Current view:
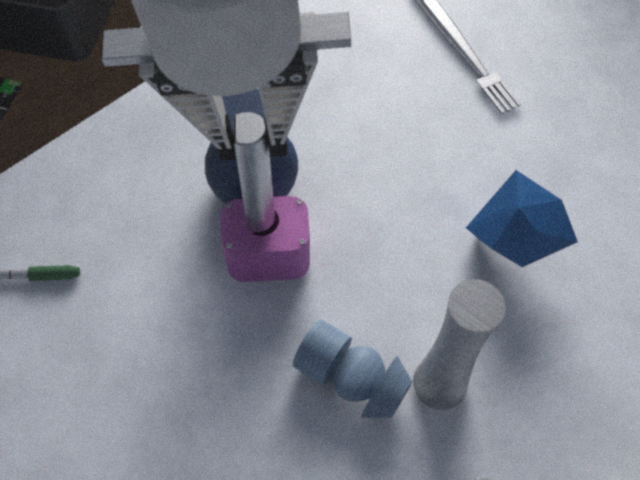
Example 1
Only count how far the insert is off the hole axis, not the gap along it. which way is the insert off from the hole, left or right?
left
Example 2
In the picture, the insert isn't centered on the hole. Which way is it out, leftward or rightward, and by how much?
Leftward, 3 mm
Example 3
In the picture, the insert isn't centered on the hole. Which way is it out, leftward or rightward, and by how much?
Leftward, 3 mm
